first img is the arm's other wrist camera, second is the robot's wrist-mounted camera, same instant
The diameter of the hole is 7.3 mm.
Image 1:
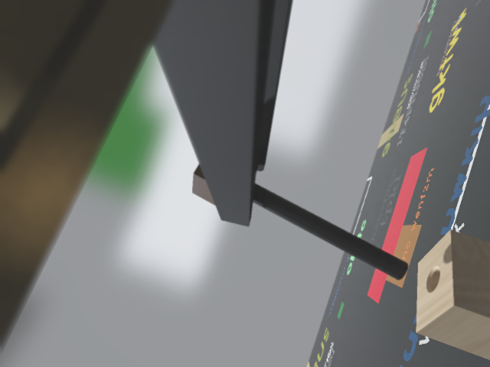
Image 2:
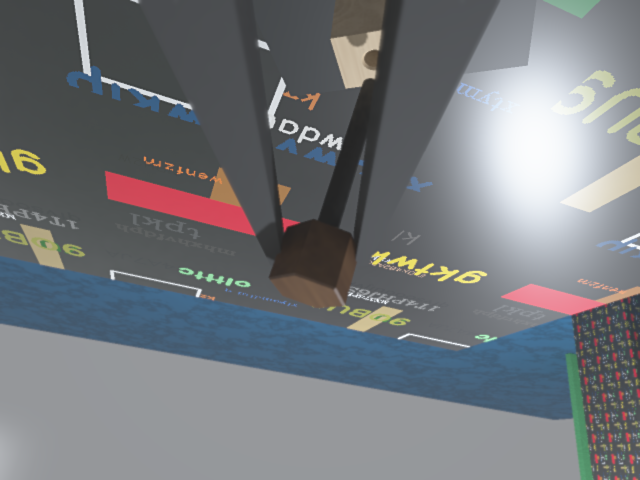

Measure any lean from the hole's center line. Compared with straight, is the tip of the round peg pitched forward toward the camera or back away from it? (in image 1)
The tip is pitched forward toward the camera.
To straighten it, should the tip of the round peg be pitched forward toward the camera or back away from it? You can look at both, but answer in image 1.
The tip should be pitched back away from the camera.
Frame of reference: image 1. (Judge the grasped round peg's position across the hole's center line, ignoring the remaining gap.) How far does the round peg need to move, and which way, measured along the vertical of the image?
1 mm toward the top
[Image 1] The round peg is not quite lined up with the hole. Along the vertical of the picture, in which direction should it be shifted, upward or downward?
Upward
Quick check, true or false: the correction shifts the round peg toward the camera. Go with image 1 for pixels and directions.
True
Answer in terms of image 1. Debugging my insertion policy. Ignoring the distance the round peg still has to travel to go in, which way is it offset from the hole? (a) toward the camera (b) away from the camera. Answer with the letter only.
b
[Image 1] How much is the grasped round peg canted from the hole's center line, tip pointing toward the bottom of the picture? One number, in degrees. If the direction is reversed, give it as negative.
9.5
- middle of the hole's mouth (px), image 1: (433, 279)
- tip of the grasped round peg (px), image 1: (403, 272)
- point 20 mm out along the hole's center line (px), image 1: (371, 257)
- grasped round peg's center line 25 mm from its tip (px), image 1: (334, 235)
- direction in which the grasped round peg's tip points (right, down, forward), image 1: [0.87, 0.46, -0.19]
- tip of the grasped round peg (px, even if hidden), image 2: (372, 84)
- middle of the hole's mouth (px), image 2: (374, 60)
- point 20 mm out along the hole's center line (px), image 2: (371, 105)
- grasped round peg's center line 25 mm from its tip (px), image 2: (354, 142)
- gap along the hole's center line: 8 mm
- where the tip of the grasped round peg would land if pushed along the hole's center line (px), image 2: (373, 67)
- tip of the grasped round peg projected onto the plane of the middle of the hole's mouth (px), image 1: (428, 280)
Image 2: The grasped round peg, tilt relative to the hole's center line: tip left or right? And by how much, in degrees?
9.8 deg right
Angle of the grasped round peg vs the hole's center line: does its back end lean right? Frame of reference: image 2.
no
